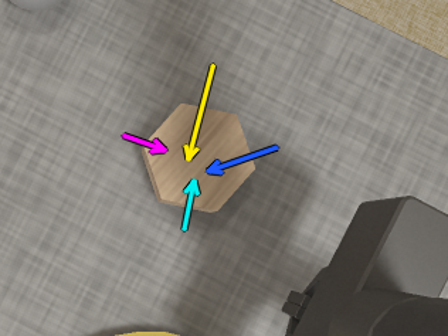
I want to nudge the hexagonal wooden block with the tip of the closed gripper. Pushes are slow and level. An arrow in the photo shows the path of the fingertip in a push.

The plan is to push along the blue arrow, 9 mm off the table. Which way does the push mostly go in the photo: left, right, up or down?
left

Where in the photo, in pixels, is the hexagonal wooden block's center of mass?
(196, 159)

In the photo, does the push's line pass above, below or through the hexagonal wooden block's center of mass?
Below it

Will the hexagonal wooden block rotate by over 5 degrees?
Yes
